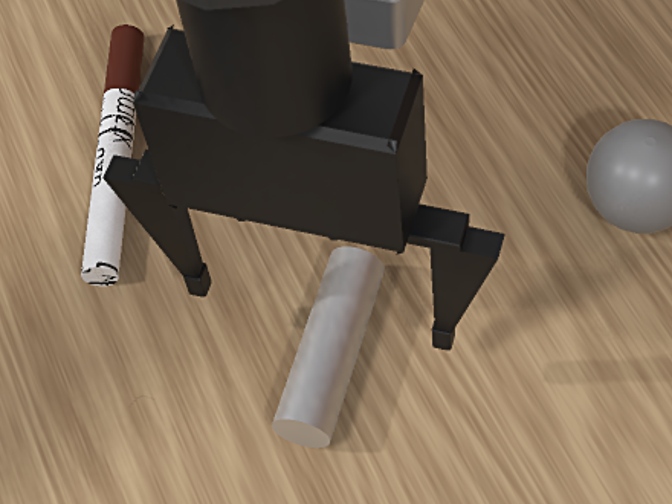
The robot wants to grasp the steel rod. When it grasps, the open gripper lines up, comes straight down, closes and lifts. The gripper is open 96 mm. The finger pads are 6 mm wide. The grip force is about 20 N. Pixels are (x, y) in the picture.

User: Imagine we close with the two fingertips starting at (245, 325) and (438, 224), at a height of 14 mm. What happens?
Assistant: It slips out as the fingers close.
